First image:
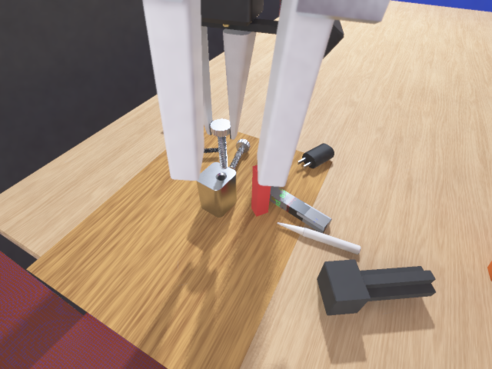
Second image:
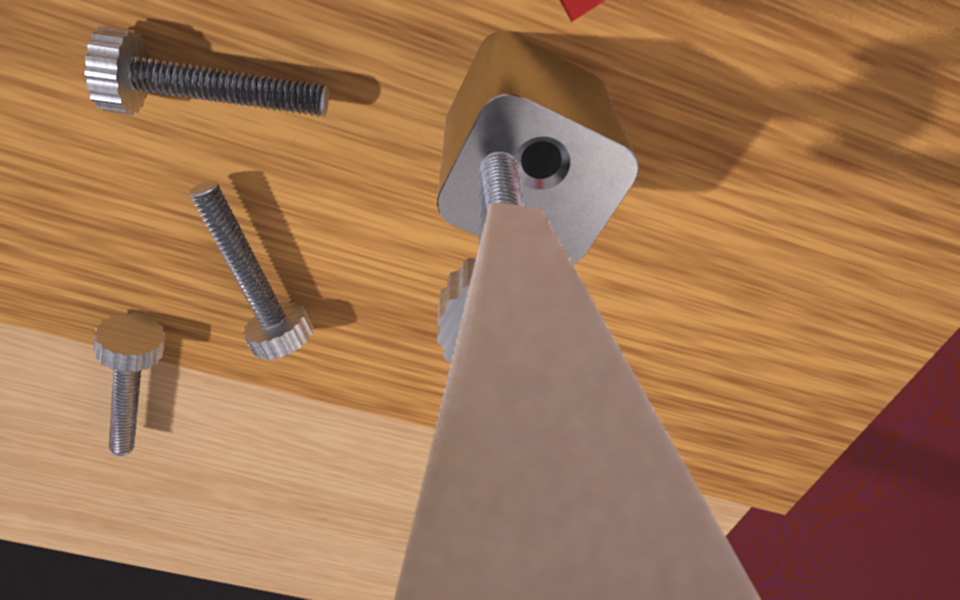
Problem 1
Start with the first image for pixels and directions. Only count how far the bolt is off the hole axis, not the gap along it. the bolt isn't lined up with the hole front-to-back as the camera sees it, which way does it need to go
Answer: forward, toward the camera
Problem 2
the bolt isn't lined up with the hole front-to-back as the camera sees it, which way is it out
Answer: back, away from the camera
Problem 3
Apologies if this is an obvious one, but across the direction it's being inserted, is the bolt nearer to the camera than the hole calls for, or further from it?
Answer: further
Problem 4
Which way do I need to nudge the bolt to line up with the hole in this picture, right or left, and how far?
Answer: Left, 4.3 mm
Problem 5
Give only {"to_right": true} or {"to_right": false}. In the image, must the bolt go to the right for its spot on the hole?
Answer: {"to_right": false}
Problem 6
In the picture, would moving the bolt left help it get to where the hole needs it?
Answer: Yes
